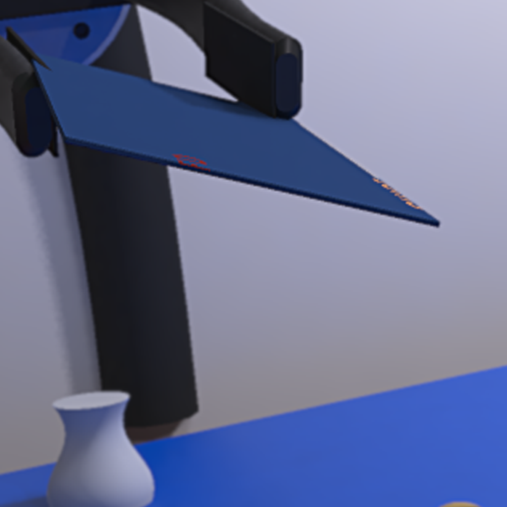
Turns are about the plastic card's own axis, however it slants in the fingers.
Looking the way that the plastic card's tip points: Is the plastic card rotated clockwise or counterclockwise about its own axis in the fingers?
counterclockwise
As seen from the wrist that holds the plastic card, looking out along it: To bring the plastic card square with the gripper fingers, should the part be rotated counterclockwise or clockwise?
clockwise
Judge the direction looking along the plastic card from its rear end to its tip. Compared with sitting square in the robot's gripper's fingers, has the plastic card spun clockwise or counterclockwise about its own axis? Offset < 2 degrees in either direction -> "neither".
counterclockwise
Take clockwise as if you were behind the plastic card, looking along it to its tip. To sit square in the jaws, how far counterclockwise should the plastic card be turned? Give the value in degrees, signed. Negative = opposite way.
-20
